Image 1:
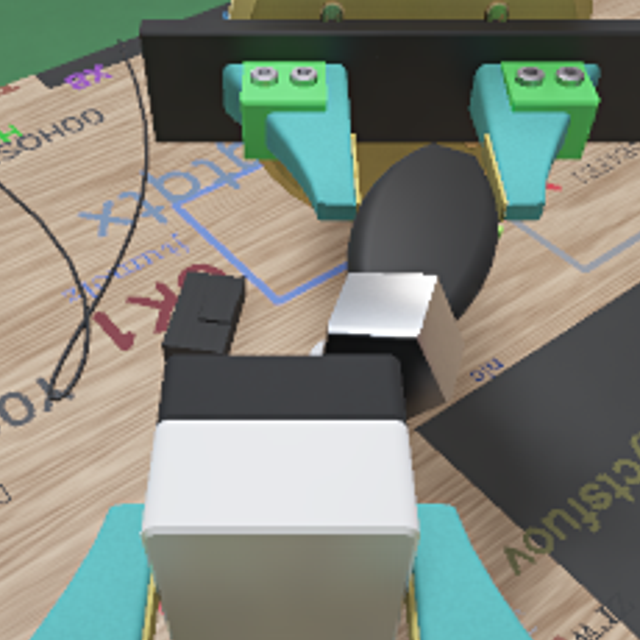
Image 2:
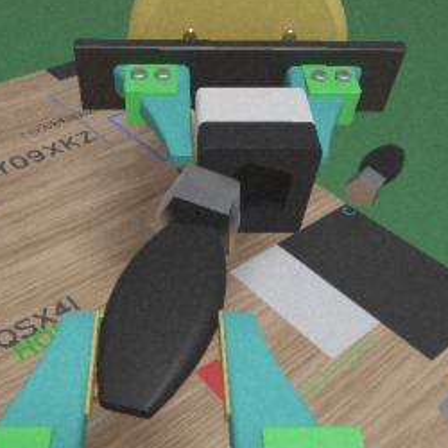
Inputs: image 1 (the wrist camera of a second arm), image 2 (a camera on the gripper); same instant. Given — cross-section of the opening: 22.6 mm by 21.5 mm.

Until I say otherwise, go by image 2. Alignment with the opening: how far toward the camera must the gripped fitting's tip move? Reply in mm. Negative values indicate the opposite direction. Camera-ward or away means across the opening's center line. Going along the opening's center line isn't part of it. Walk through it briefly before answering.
Image 2: tip at (205, 197), opening at (254, 194)
Image 1: tip at (377, 380), opening at (283, 429)
Let g be the gap along the axis, d the offset away from image 2's camera, and s the offset to the right in image 2
s ≈ -13.3 mm
In image 2 it looks -1.7 mm out along the axis: 0.66 g + 0.75 d + 0.05 s = -1.7
In image 1 it looks 7.5 mm out along the axis: 0.75 g - 0.65 d + 0.11 s = 7.5
Solving: g = 6.1 mm, d = -6.7 mm
Final answer: -6.7

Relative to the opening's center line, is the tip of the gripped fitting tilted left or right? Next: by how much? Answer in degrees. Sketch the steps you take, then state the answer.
Tip at (205, 197)
50 mm back along its center line: (148, 347)
If it were straight, that would be at (216, 356)
The difference has a component of 65.9 px left
At about 4.68 px/mm, that's 65.9 / 4.68 = 14.1 mm
Its rear end leans asin(14.1 / 50) = 16° that way, so its tip points right
Final answer: Right, 16 degrees

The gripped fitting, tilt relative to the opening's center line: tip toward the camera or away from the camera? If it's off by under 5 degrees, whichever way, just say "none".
none

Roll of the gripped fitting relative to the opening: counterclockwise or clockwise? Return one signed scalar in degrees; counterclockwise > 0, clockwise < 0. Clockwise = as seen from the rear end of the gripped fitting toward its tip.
8

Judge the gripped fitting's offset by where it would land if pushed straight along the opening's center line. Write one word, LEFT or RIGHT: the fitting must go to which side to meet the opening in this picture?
RIGHT

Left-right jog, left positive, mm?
-13.3 mm
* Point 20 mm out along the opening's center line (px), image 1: (284, 339)
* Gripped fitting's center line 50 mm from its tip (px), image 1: (436, 199)
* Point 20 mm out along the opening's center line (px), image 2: (262, 245)
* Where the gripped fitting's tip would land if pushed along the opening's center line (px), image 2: (204, 182)
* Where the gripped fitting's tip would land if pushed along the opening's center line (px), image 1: (379, 410)
